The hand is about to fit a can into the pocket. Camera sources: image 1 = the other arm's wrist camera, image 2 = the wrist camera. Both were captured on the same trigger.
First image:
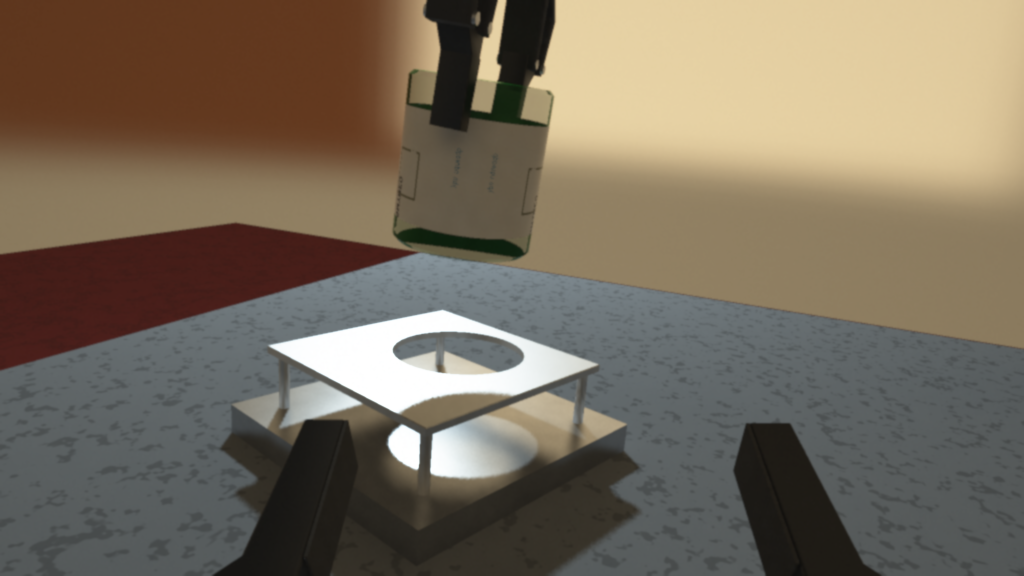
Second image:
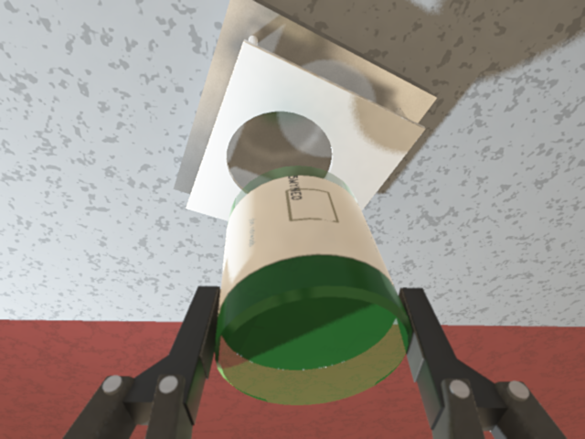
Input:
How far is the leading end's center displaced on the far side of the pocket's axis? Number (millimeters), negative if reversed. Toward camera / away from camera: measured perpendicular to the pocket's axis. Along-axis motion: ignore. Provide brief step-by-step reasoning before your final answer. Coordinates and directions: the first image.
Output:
The first image: leading end at [460, 243], pocket at [458, 351]
The second image: leading end at [294, 221], pocket at [279, 162]
Let g be the gap along the axis, d the offset away from the first image's camera, and s the offset to the right in the first image
s ≈ -2.1 mm
In the first image it looks 49.5 mm out along the axis: 0.94 g + 0.33 d = 49.5
In the second image it looks 5.9 mm across the axis (right is positive): -0.94 d - 0.33 s = 5.9
Solving: g = 54.6 mm, d = -5.5 mm
=> -5.5
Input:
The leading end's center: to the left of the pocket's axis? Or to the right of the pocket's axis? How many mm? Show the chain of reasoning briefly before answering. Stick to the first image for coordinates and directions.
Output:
Leading end at [460, 243], pocket at [458, 351]
Gap along the axis ≈ 54.3 mm
Pushed straight in, it lands at [454, 354]
Its miss has a component of 4.3 px left
Scale that way ≈ 2.07 px/mm
Offset = 4.3 / 2.07 = 2.1 mm
=> 2.1 mm left
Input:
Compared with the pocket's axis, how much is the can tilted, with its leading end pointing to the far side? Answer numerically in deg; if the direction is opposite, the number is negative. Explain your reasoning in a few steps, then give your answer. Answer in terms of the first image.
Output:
If it were straight, the can would be seen about 80° from end-on
It's seen about 76° from end-on
Its rear end leans 80 - 76 = 4° to the near side, so its leading end points to the far side
=> +4
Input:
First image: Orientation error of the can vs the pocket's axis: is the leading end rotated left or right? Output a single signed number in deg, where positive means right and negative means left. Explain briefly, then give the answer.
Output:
Leading end at [460, 243]
50 mm back along its center line: [475, 134]
If it were straight, that would be at [467, 132]
The difference has a component of 8.1 px right
At about 2.27 px/mm, that's 8.1 / 2.27 = 3.6 mm
Its rear end leans asin(3.6 / 50) = 4° that way, so its leading end points left
=> -4
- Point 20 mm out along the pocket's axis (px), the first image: [461, 311]
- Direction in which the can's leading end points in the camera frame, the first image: [-0.15, 0.94, 0.29]
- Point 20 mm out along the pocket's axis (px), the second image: [280, 181]
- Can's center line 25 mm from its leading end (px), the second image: [299, 256]
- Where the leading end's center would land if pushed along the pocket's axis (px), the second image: [289, 162]
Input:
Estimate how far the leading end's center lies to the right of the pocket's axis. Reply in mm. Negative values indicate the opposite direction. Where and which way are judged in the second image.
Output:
+5.9
